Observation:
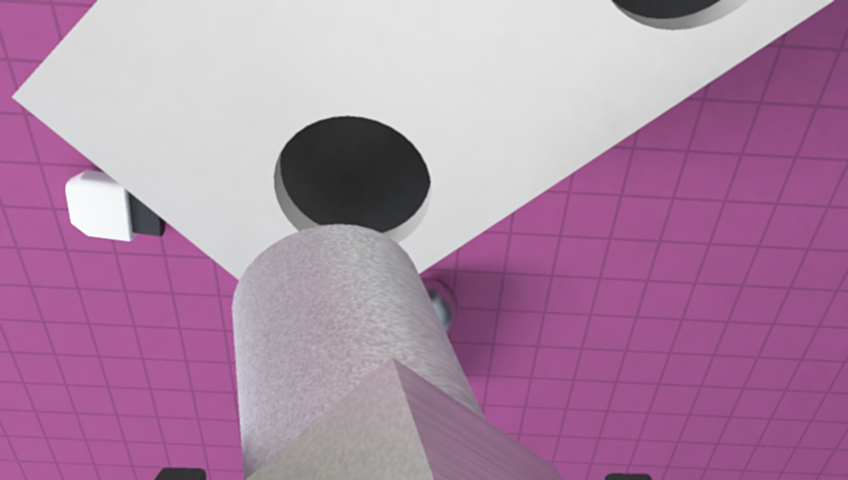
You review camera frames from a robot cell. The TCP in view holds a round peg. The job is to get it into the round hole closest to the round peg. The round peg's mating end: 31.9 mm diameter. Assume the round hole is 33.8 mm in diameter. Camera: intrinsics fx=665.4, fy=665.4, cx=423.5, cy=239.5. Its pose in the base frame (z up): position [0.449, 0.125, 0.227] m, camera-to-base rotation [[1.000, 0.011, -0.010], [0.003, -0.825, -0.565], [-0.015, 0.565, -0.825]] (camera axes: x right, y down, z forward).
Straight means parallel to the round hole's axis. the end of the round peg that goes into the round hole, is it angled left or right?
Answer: left

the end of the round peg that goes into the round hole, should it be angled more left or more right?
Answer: right

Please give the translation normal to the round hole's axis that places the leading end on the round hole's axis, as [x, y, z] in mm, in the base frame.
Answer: [0.3, 1.4, 0.0]

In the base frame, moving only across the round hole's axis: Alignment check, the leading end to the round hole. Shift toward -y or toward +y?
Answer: +y

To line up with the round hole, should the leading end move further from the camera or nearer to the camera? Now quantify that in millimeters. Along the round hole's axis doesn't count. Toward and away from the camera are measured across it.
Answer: 1.5 mm nearer

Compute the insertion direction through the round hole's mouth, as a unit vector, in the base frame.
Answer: [0.00, 0.00, -1.00]

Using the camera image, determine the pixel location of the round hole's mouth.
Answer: (352, 188)

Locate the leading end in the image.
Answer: (329, 304)

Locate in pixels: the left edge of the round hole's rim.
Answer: (274, 172)

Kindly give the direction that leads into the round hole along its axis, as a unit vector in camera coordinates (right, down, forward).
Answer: [0.01, -0.56, 0.83]

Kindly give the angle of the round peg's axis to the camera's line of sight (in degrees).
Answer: 40

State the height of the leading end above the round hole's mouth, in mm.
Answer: 36.6

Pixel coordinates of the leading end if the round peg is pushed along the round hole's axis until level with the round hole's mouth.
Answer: (351, 194)

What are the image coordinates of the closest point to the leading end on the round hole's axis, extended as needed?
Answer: (330, 297)
